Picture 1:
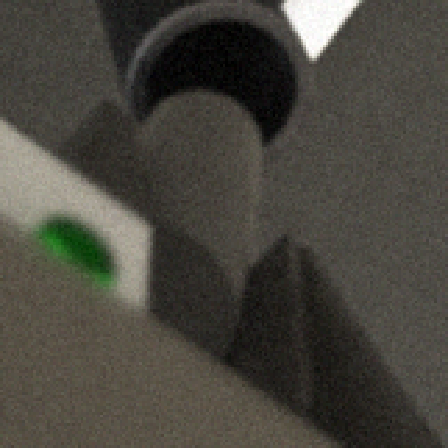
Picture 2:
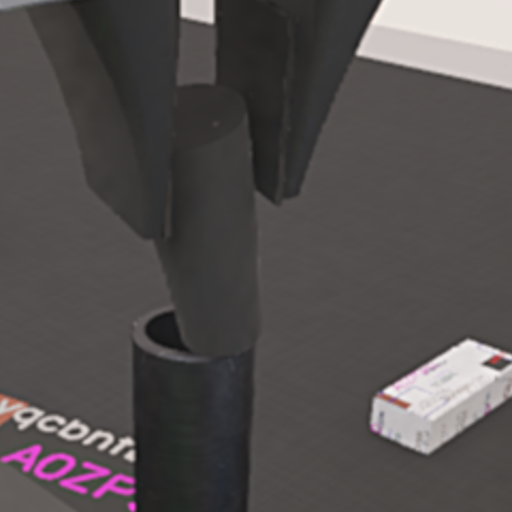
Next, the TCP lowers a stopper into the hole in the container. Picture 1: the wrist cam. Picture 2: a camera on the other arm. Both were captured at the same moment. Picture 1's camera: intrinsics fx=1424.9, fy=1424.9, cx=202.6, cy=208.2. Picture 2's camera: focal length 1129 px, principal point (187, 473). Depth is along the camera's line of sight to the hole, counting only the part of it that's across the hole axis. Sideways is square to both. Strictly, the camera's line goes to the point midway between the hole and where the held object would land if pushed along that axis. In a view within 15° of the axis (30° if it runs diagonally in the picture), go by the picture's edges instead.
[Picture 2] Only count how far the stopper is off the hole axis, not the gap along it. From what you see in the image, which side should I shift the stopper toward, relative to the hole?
The left

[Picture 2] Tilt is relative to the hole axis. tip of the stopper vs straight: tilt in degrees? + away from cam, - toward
+15°

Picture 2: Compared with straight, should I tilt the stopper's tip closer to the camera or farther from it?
Closer to the camera.

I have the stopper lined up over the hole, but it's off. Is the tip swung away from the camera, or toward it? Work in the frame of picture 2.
Away from the camera.

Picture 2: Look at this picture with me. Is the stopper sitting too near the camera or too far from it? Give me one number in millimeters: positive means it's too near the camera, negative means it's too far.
+3.6 mm

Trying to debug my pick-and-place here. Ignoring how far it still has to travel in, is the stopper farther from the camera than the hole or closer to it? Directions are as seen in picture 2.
Closer

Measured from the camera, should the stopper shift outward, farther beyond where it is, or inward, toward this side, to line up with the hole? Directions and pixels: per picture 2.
Outward

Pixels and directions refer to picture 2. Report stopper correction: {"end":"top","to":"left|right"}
{"end":"top","to":"right"}

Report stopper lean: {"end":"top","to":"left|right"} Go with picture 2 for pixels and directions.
{"end":"top","to":"left"}
